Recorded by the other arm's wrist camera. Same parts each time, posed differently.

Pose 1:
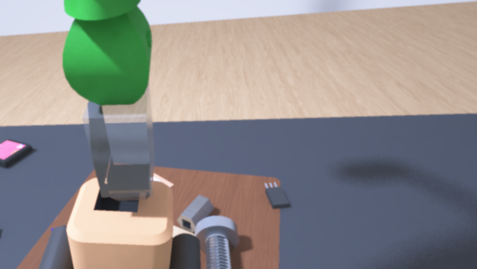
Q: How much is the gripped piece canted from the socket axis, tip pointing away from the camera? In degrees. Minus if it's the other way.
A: 4
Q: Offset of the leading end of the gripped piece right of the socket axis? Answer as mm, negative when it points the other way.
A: 5.3
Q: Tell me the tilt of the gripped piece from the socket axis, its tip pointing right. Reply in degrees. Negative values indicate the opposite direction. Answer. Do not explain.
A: 6
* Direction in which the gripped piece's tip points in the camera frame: [0.02, 0.74, 0.68]
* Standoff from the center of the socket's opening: 3.3 mm

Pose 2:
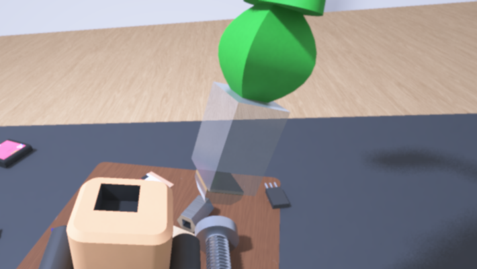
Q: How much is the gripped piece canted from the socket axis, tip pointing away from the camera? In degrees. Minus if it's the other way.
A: -9
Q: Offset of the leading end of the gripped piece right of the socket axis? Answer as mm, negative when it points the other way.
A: 34.7
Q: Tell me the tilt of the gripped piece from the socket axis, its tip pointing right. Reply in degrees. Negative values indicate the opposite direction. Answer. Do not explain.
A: -8
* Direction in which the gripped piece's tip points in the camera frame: [-0.22, 0.85, 0.48]
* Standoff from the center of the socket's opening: 3.9 mm

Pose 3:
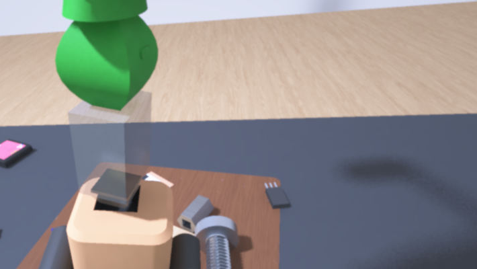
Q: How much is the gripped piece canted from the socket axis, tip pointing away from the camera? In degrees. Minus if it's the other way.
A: 0
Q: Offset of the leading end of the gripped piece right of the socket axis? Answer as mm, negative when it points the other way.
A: -0.2
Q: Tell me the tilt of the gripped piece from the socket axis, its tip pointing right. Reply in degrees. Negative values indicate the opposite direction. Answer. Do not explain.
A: 0
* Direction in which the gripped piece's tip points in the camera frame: [-0.07, 0.79, 0.61]
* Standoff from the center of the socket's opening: 0.2 mm

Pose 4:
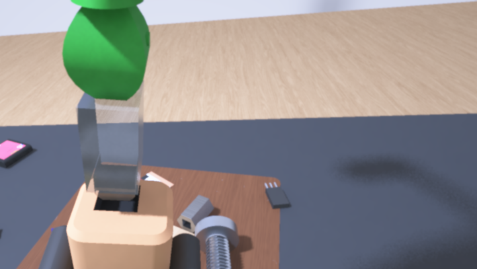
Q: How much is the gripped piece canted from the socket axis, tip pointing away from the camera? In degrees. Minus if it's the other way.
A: 0
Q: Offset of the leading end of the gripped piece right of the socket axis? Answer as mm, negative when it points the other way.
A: 0.0
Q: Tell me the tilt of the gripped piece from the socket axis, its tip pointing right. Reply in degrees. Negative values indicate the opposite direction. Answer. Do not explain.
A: 0
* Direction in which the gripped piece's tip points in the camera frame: [-0.07, 0.79, 0.61]
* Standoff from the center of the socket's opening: 2.7 mm

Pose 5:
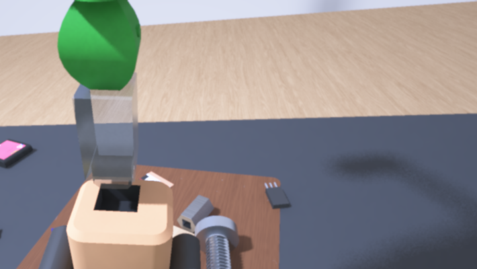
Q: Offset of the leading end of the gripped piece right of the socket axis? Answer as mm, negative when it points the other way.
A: -0.6
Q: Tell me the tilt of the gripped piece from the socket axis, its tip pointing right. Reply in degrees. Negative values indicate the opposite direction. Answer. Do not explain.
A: 2
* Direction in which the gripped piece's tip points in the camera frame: [-0.05, 0.79, 0.61]
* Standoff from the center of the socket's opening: 3.0 mm

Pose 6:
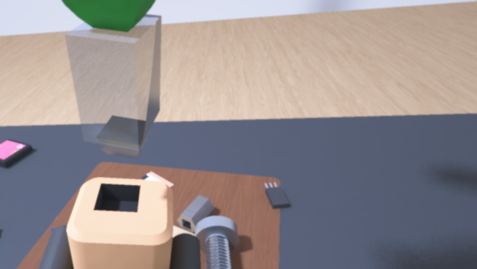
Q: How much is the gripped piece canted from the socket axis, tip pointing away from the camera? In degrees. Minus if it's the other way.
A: 4
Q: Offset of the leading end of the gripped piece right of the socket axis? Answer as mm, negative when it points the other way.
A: 3.3
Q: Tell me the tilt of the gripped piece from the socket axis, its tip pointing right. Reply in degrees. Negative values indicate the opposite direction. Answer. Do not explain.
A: 2
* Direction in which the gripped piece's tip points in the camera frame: [-0.04, 0.74, 0.68]
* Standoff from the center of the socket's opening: 21.6 mm
